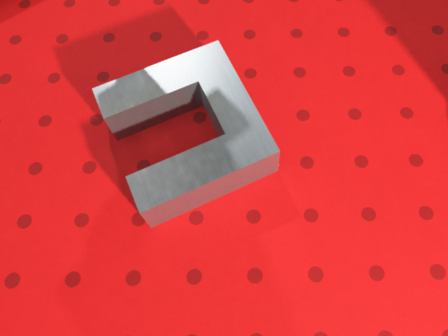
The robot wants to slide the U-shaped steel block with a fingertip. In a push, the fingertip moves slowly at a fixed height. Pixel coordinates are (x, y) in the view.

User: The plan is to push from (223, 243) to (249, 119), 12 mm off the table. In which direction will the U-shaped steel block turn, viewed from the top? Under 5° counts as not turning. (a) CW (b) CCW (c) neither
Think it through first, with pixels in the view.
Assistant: In the view, it goes mostly up.
The center of mass is at (194, 126).
The push's line passes right of the center of mass.
Pushing up, right of the center of mass, turns it counterclockwise.
Answer: b
